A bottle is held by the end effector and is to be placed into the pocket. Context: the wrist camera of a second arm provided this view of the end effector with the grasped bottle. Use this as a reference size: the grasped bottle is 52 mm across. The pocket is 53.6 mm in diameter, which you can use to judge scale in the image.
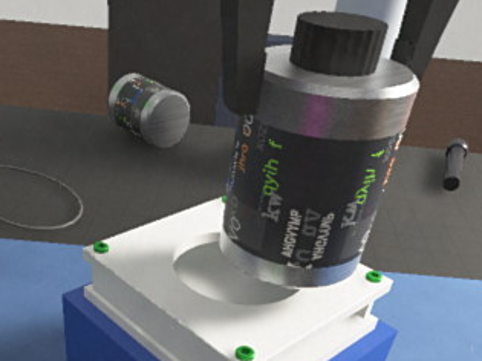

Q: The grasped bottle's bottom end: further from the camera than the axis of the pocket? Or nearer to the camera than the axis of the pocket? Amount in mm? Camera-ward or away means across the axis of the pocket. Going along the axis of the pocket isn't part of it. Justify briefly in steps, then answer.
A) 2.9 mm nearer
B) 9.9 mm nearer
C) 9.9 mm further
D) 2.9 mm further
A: Lower end at [286, 252], pocket at [239, 264]
Gap along the axis ≈ 11.0 mm
Pushed straight in, it lands at [281, 276]
Its miss has a component of 3.9 px nearer to the camera
Scale that way ≈ 1.36 px/mm
Offset = 3.9 / 1.36 = 2.9 mm
So: A
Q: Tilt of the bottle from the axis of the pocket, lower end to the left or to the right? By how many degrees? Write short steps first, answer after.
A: Lower end at [286, 252]
50 mm back along its center line: [318, 119]
If it were straight, that would be at [317, 119]
The difference has a component of 0.8 px to the right
At about 3.17 px/mm, that's 0.8 / 3.17 = 0.3 mm
Its upper end leans asin(0.3 / 50) = 0° that way
So: 0°
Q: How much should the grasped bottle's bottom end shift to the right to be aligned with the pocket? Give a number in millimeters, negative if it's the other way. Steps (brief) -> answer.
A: Lower end at [286, 252], pocket at [239, 264]
Gap along the axis ≈ 11.0 mm
Pushed straight in, it lands at [281, 276]
Its miss has a component of 43.8 px to the right
Scale that way ≈ 2.55 px/mm
Offset = 43.8 / 2.55 = 17.2 mm
So: -17.2
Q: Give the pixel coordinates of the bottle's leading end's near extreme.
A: [282, 286]
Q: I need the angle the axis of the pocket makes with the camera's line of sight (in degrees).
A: 58°
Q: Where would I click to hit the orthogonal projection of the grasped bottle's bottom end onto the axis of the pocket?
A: [243, 241]
